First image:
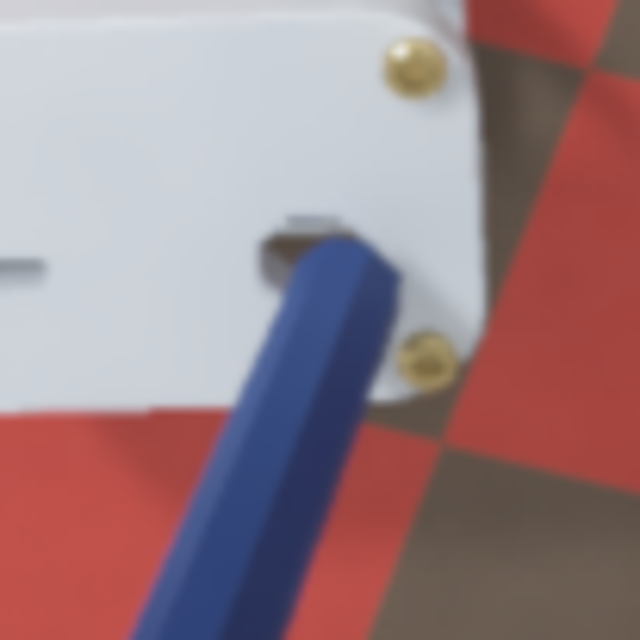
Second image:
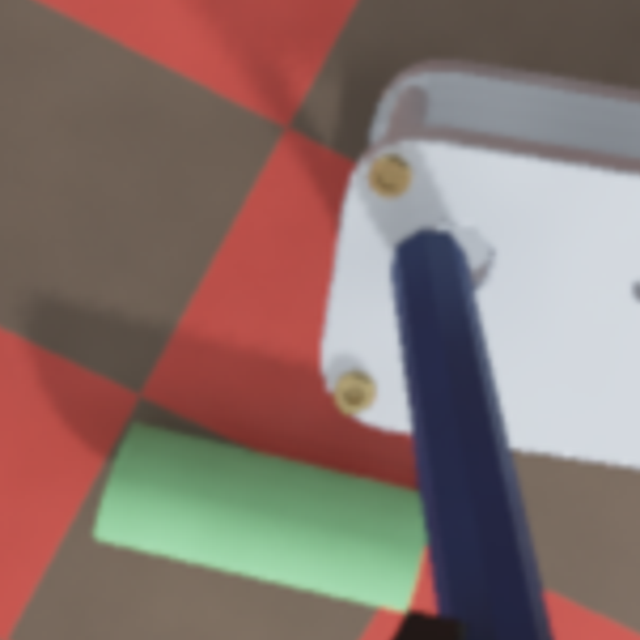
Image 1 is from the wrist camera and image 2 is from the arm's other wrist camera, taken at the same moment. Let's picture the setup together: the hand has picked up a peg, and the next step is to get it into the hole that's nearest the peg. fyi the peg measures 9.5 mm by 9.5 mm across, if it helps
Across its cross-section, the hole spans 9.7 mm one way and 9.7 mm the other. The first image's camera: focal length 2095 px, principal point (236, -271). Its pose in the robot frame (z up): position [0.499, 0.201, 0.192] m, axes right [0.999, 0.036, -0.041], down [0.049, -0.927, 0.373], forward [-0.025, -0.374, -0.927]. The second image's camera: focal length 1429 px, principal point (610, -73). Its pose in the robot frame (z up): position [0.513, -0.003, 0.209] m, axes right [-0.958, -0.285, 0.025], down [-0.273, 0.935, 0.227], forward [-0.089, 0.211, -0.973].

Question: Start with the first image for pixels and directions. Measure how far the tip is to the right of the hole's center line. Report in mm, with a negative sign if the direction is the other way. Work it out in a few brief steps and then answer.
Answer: Tip at (350, 283), hole at (314, 264)
Gap along the axis ≈ 2.2 mm
Pushed straight in, it lands at (350, 268)
Its miss has a component of 36.3 px to the right
Scale that way ≈ 10.99 px/mm
Offset = 36.3 / 10.99 = 3.3 mm
Answer: +3.3
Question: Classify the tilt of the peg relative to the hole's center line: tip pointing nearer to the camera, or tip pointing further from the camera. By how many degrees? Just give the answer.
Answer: Further, 5 deg
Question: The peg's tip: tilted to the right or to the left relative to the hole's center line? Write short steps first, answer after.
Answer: Tip at (350, 283)
30 mm back along its center line: (268, 489)
If it were straight, that would be at (354, 523)
The difference has a component of 85.7 px to the left
At about 13.01 px/mm, that's 85.7 / 13.01 = 6.6 mm
Its tail end leans asin(6.6 / 30) = 13° that way, so its tip points to the right
Answer: Right
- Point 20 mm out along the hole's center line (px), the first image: (312, 412)
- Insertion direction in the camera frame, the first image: [0.04, -0.37, 0.93]
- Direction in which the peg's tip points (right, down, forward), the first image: [0.26, -0.29, 0.92]
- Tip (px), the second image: (427, 259)
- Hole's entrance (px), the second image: (453, 260)
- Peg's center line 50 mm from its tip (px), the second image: (479, 542)
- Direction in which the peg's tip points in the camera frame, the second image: [-0.22, -0.35, 0.91]
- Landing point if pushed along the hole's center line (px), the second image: (429, 252)
